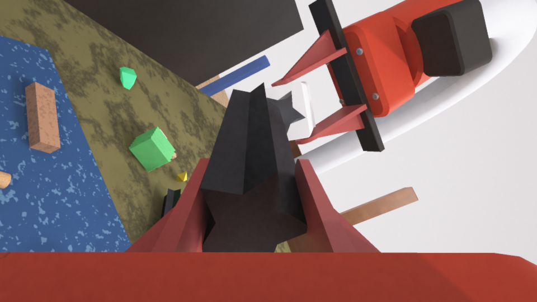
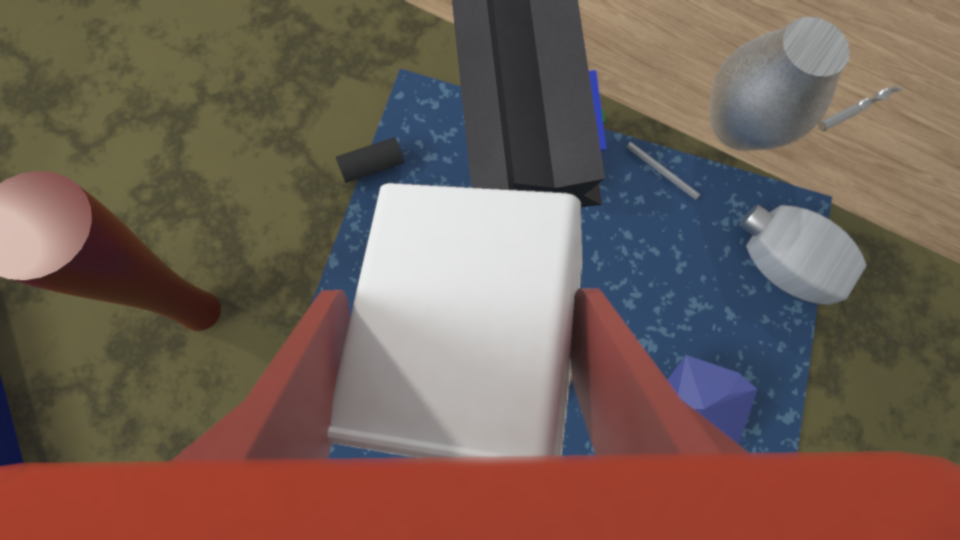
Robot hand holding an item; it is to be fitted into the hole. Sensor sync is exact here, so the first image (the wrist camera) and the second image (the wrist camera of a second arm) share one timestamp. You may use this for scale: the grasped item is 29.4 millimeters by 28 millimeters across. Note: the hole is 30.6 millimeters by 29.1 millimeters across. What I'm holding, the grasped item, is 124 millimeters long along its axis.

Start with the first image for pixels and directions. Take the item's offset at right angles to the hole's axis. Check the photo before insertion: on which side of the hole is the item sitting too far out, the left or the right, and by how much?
The left, 14.2 mm
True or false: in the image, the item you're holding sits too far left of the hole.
True
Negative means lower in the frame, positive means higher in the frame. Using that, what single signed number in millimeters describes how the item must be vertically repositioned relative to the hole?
-5.3 mm
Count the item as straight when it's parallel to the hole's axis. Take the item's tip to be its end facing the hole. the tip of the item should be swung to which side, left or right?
right
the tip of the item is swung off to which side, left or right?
left
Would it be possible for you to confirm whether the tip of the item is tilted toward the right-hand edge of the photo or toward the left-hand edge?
It is tilted toward the left-hand edge.
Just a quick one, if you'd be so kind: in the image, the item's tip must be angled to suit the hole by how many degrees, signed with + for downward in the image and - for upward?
+11°
